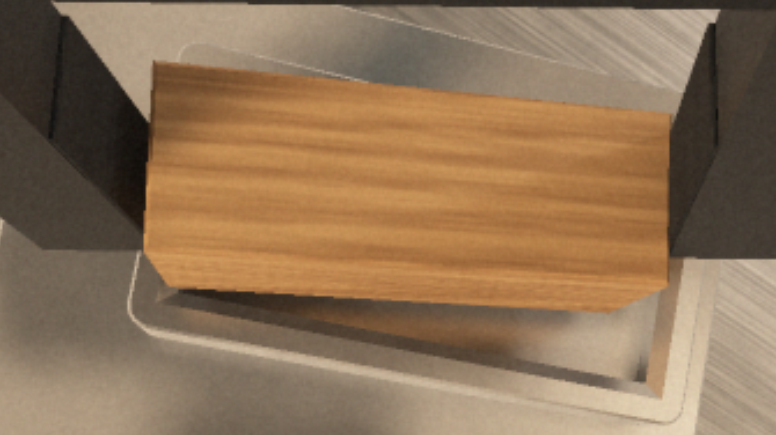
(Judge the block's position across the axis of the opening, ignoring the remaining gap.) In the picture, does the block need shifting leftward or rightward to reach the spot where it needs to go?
It needs shifting rightward.
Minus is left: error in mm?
-5.4 mm
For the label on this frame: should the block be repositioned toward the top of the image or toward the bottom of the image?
Bottom
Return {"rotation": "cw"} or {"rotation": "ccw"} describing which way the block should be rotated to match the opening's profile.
{"rotation": "cw"}
